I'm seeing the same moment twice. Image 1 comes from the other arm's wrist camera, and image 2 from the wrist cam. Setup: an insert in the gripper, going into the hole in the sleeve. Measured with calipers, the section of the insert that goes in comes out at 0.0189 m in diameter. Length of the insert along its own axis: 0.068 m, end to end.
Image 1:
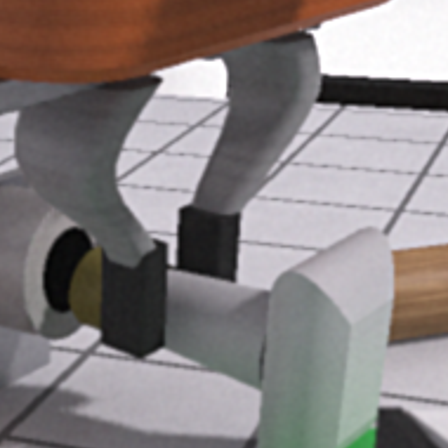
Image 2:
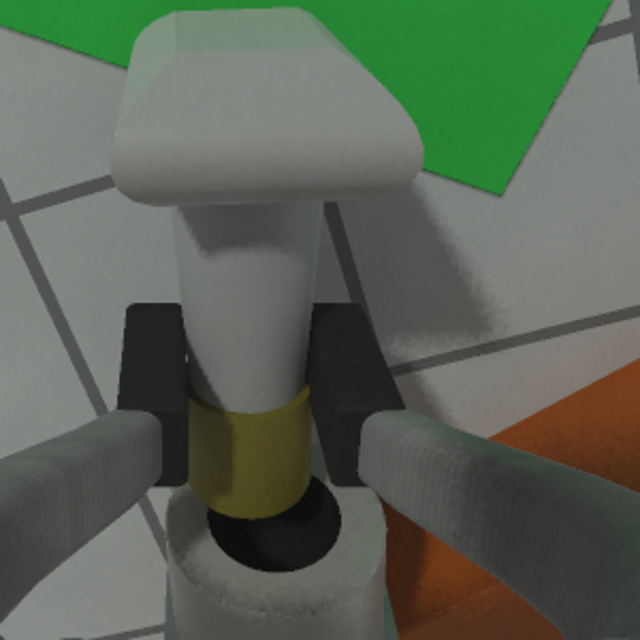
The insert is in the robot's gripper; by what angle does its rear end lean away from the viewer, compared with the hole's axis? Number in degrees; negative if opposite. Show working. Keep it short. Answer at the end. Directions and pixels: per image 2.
If it were straight, the insert would be seen about 45° from end-on
It's seen about 48° from end-on
Its rear end leans 48 - 45 = 3° away from the viewer, so its tip points toward the viewer
Final answer: +3
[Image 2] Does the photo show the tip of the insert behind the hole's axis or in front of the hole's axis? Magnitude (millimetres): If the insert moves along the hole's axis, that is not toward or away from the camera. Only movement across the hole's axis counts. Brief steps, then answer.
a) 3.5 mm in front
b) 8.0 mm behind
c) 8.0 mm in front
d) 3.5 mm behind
Image 2: tip at x=247, y=472, hole at x=273, y=514
Image 1: tip at x=94, y=284, hole at x=69, y=270
Let g be the gap along the axis, d the offset away from image 2's camera, and s the offset to the right in image 2
s ≈ -3.6 mm
In image 2 it looks 5.5 mm out along the axis: 0.67 g + 0.74 d + 0.02 s = 5.5
In image 1 it looks 2.0 mm across the axis (down is positive): 0.94 d + 0.35 s = 2.0
Solving: g = 4.5 mm, d = 3.5 mm
Final answer: d
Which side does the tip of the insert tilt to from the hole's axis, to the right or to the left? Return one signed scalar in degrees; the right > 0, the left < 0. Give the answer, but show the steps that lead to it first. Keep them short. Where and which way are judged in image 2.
Tip at x=247, y=472
50 mm back along its center line: x=245, y=163
If it were straight, that would be at x=231, y=173
The difference has a component of 14.2 px to the right
At about 7.74 px/mm, that's 14.2 / 7.74 = 1.8 mm
Its rear end leans asin(1.8 / 50) = 2° that way, so its tip points to the left
Final answer: -2
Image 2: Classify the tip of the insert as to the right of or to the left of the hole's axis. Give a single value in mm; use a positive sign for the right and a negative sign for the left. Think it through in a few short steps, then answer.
Tip at x=247, y=472, hole at x=273, y=514
Gap along the axis ≈ 4.5 mm
Pushed straight in, it lands at x=248, y=495
Its miss has a component of 24.2 px to the left
Scale that way ≈ 6.65 px/mm
Offset = 24.2 / 6.65 = 3.6 mm
Final answer: -3.6
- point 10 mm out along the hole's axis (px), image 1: x=105, y=278
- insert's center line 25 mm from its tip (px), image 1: x=185, y=314
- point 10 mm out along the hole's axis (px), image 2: x=271, y=462
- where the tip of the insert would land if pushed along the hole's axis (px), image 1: x=78, y=281
